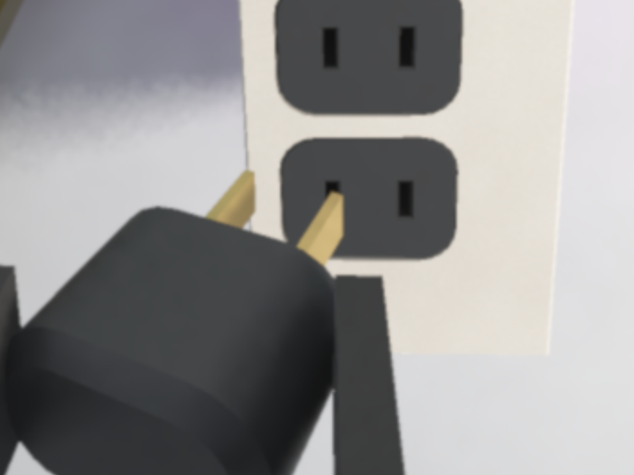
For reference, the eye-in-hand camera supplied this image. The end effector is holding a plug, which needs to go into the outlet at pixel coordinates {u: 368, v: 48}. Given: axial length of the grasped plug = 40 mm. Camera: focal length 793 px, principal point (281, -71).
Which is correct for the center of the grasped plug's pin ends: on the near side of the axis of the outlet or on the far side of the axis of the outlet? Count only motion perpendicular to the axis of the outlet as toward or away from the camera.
Far side
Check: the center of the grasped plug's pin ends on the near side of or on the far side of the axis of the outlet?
Far side
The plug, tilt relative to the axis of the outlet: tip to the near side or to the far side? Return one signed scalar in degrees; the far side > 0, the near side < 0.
0
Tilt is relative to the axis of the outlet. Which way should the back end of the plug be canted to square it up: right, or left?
It should be canted right.
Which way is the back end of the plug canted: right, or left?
It's canted left.
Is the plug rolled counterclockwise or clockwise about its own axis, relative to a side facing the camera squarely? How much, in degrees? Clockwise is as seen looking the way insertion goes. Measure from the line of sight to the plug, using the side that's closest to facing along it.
29 degrees counterclockwise
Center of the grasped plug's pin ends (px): (293, 200)
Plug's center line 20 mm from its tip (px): (222, 301)
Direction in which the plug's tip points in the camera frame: [0.42, -0.27, 0.87]
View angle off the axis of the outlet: 24 degrees
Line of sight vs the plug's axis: 42 degrees
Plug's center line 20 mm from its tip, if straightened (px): (288, 309)
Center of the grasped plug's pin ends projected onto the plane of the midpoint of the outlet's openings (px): (298, 99)
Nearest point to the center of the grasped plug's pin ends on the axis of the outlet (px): (381, 139)
